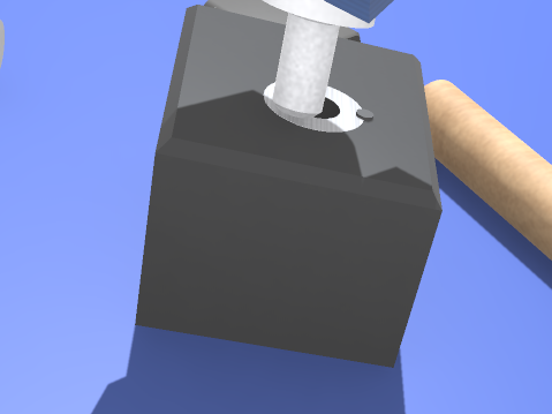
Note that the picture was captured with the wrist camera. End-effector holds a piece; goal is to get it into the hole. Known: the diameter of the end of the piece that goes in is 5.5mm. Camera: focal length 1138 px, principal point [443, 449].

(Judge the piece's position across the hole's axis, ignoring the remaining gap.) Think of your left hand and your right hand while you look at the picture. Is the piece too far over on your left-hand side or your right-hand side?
It's too far over on the left-hand side.
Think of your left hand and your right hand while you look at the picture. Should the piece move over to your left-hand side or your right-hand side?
It should move over to the right-hand side.
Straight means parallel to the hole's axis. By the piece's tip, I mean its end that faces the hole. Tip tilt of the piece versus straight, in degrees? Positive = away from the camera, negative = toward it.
-12°
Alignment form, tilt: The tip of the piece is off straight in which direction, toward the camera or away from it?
The tip is off straight by 12° toward the camera.
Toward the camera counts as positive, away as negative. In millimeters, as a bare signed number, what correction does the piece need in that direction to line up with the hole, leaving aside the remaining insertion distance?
-4
